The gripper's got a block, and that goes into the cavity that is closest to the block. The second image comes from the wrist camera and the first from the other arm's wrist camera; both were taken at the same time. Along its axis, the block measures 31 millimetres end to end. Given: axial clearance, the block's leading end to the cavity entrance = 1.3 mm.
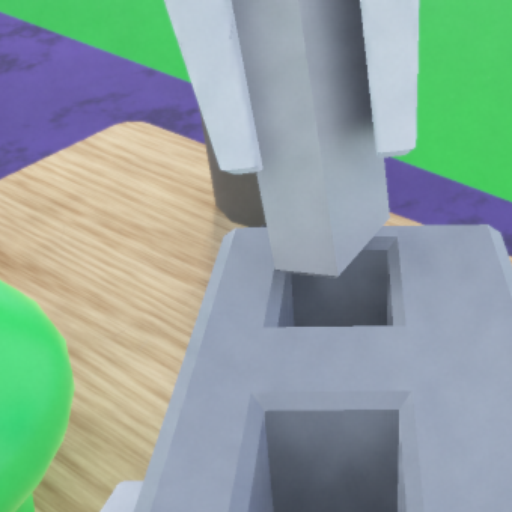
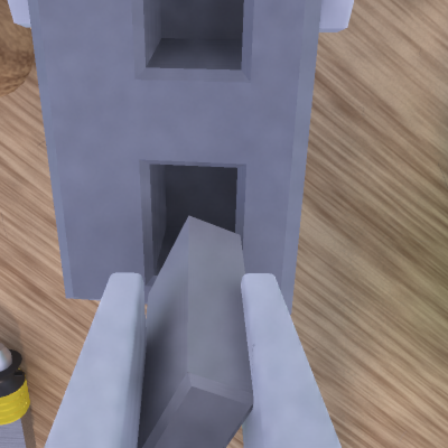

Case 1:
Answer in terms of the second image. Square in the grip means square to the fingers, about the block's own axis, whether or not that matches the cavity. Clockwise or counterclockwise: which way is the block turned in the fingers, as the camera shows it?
clockwise
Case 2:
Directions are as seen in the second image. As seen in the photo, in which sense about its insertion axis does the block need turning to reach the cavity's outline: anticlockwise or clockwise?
anticlockwise
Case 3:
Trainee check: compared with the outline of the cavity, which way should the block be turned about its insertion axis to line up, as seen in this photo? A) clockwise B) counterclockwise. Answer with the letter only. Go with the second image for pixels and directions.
B
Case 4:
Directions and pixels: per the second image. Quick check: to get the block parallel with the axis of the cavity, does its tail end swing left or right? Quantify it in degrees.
6° left
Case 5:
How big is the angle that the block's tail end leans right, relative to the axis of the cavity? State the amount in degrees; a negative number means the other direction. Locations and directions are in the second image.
6
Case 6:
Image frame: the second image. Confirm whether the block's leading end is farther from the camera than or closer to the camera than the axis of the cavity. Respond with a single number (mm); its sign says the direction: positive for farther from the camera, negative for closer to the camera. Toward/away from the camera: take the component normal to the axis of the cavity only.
4.9
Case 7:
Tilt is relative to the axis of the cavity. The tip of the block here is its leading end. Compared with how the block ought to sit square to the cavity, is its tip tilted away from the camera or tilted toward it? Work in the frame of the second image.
Away from the camera
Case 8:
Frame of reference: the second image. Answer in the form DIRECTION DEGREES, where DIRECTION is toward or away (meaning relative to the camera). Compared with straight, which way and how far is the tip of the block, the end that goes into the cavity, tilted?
away 2
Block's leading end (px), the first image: (335, 248)
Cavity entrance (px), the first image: (336, 277)
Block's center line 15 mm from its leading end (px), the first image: (318, 126)
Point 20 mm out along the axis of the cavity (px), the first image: (331, 104)
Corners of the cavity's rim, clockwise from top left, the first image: (289, 241), (387, 240), (393, 319), (275, 321)
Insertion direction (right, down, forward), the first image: [0.02, 0.84, 0.55]
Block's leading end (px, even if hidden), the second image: (192, 262)
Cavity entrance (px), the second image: (192, 229)
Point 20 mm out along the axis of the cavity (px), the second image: (175, 321)
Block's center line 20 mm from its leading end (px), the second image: (193, 359)
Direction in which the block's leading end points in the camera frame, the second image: [0.03, -0.46, 0.89]
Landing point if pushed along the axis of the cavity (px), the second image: (193, 257)
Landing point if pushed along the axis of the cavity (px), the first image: (336, 258)
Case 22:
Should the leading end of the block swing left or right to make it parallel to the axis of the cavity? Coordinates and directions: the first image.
Left
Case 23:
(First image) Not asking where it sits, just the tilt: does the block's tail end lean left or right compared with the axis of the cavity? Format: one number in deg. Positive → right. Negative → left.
-6
